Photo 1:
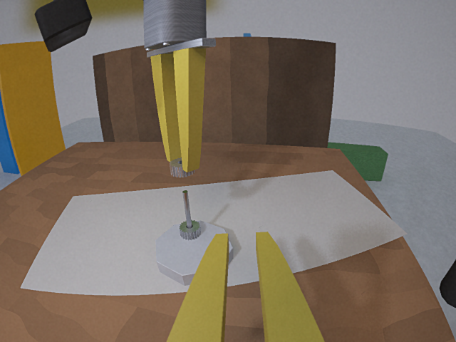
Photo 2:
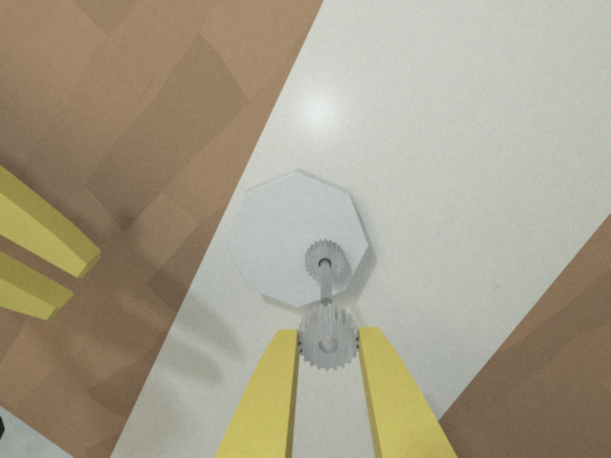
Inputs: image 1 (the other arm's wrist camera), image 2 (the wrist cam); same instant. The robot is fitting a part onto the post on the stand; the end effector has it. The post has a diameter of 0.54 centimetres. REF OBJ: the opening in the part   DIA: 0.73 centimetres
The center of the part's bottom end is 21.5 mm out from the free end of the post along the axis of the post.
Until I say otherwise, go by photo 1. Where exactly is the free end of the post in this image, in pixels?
[185, 191]
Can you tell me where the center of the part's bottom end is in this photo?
[182, 172]
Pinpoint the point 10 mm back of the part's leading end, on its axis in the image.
[181, 162]
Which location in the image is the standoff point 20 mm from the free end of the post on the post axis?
[183, 173]
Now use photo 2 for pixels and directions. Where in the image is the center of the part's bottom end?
[328, 329]
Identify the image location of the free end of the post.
[326, 302]
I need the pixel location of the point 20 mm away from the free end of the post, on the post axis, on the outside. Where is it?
[327, 327]
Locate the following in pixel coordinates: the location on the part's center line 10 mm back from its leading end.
[328, 344]
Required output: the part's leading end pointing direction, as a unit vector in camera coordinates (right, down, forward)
[0.04, -0.30, 0.95]
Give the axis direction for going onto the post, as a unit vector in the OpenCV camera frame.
[0.04, -0.31, 0.95]
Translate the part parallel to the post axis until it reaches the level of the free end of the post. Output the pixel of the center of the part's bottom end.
[326, 302]
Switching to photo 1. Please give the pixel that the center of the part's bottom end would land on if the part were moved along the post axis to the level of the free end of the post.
[185, 191]
